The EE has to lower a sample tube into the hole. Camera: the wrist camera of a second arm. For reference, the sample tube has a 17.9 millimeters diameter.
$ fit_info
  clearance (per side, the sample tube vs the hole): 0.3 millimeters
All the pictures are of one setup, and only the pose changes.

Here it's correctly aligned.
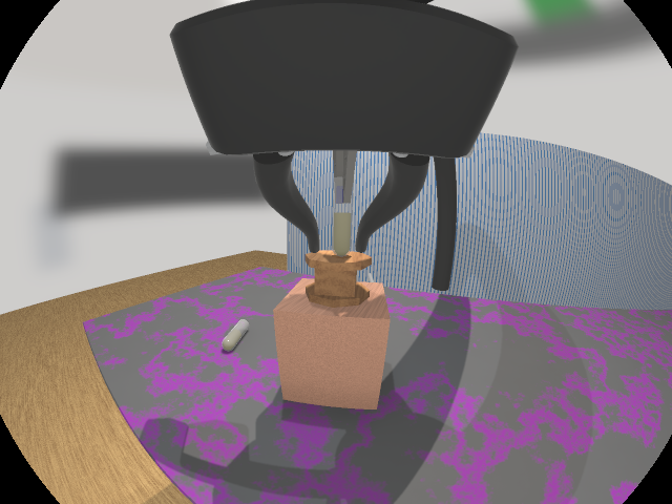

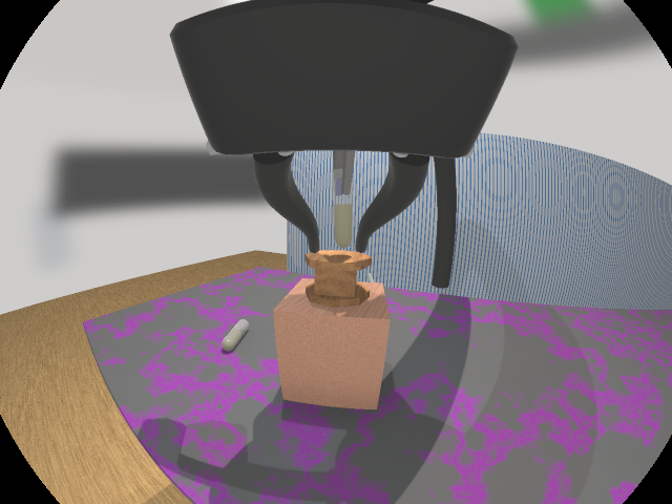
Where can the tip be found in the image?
(343, 247)

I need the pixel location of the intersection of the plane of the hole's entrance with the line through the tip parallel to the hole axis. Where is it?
(343, 256)

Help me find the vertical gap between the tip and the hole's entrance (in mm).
8

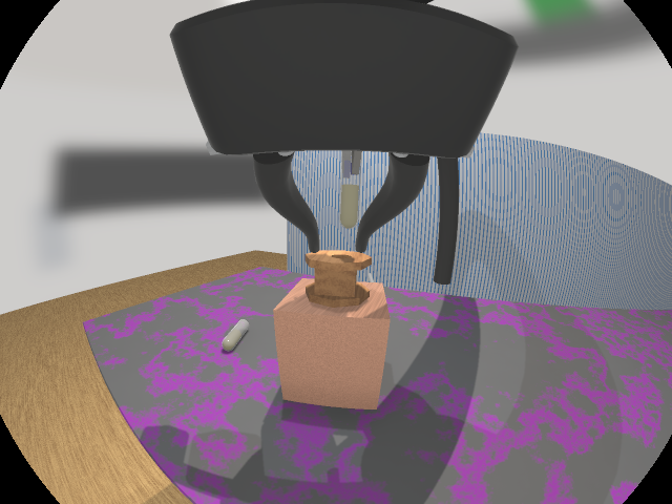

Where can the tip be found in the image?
(348, 229)

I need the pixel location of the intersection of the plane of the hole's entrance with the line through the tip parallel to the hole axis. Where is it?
(347, 256)

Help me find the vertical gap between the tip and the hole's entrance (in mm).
25

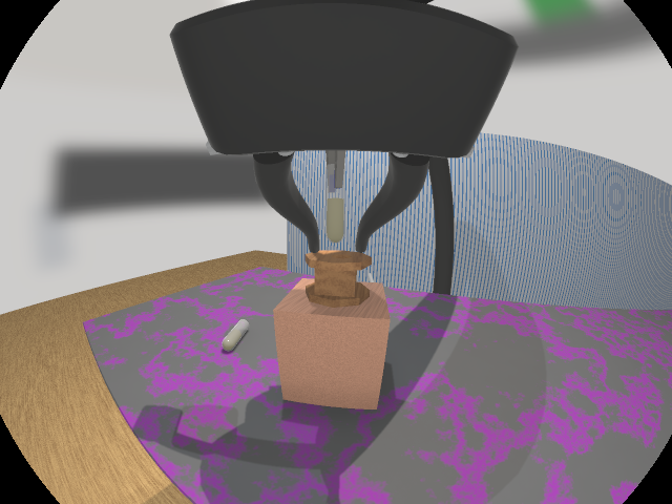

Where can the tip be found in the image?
(335, 243)

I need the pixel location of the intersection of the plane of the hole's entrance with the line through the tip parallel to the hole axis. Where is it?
(334, 256)

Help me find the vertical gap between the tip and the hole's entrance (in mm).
12

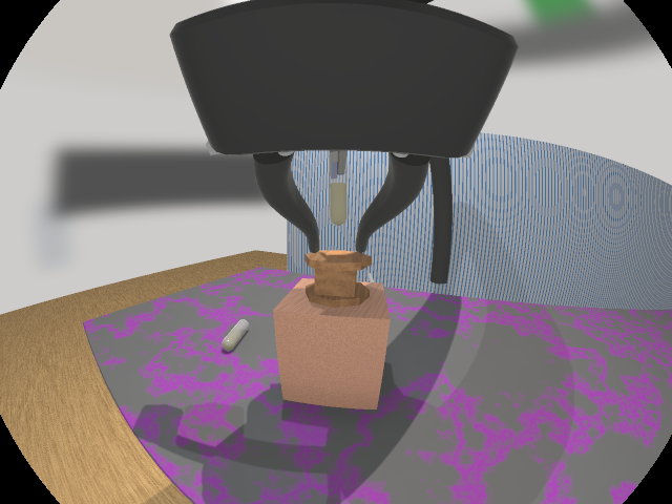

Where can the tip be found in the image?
(338, 225)

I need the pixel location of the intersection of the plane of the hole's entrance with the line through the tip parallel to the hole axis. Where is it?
(337, 254)

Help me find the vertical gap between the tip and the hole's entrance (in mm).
27
